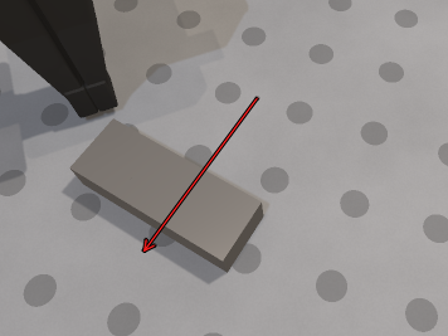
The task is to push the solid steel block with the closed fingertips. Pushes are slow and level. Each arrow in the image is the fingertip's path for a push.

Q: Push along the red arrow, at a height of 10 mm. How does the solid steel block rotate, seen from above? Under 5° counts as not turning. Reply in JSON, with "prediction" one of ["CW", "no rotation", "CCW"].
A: {"prediction": "CW"}
